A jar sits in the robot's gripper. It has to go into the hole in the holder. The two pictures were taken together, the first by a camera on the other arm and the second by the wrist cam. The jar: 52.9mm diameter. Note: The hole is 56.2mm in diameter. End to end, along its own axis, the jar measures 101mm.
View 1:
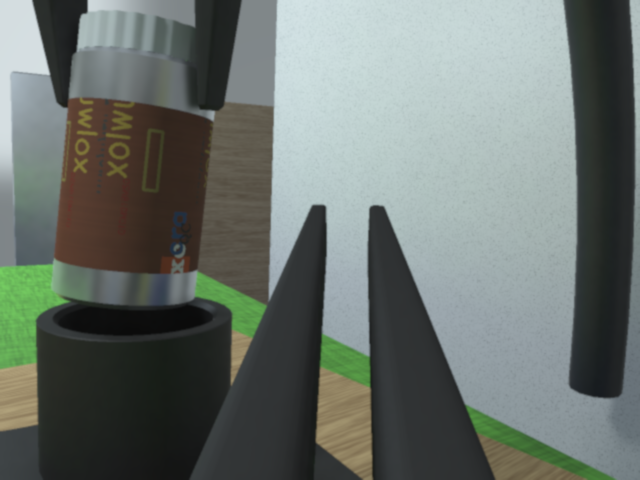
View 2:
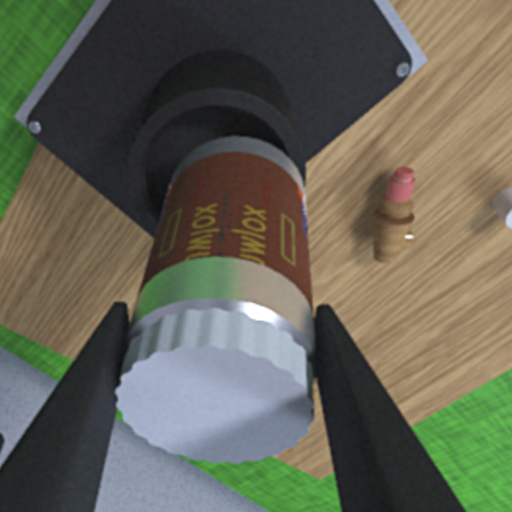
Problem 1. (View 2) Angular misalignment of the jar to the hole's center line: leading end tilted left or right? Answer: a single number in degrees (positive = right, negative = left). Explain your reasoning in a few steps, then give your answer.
Leading end at (235, 199)
50 mm back along its center line: (227, 282)
If it were straight, that would be at (237, 273)
The difference has a component of 10.6 px left
At about 3.12 px/mm, that's 10.6 / 3.12 = 3.4 mm
Its back end leans asin(3.4 / 50) = 4° that way, so its leading end points right
So: +4
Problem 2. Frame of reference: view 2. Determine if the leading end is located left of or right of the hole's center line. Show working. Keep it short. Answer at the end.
Leading end at (235, 199), hole at (215, 184)
Gap along the axis ≈ 5.0 mm
Pushed straight in, it lands at (235, 194)
Its miss has a component of 20.5 px right
Scale that way ≈ 2.52 px/mm
Offset = 20.5 / 2.52 = 8.1 mm
So: right
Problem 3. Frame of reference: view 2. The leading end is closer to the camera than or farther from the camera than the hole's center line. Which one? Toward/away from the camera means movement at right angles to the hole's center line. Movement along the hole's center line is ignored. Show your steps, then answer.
View 2: leading end at (235, 199), hole at (215, 184)
View 1: leading end at (125, 296), hole at (138, 313)
Let g be the gap along the axis, d the offset away from view 2's camera, and s the offset to the right in view 2
s ≈ 8.2 mm
In view 2 it looks 5.7 mm out along the axis: 0.43 g + 0.9 d - 0.04 s = 5.7
In view 1 it looks 6.7 mm out along the axis: 0.97 g + 0.21 d + 0.12 s = 6.7
Solving: g = 5.0 mm, d = 4.3 mm
So: farther
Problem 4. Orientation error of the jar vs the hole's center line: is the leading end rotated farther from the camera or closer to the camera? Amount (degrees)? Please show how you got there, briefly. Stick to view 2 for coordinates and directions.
Leading end at (235, 199)
50 mm back along its center line: (227, 282)
If it were straight, that would be at (237, 273)
The difference has a component of 9.3 px farther from the camera
At about 2.54 px/mm, that's 9.3 / 2.54 = 3.7 mm
Its back end leans asin(3.7 / 50) = 4° that way, so its leading end points closer to the camera
So: closer, 4°
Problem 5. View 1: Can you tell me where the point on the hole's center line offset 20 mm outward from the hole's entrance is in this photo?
(138, 261)
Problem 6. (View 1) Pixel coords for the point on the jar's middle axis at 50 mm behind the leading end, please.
(137, 167)
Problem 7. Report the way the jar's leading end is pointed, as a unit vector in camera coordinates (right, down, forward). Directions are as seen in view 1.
[-0.12, 0.99, 0.06]
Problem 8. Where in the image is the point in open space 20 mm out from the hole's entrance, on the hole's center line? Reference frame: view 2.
(214, 208)
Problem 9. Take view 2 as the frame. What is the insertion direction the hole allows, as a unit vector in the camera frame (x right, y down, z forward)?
[0.06, -0.67, 0.74]
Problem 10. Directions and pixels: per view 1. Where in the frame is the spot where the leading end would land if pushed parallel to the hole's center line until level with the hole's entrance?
(125, 308)
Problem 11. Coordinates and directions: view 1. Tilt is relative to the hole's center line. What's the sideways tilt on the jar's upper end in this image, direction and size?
Right, 5°
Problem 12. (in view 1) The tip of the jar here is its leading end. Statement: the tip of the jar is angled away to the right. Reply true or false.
false
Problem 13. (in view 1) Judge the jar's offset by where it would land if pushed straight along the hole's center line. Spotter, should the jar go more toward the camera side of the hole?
Yes
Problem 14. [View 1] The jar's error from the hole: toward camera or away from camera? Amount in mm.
Away from camera, 7.8 mm.
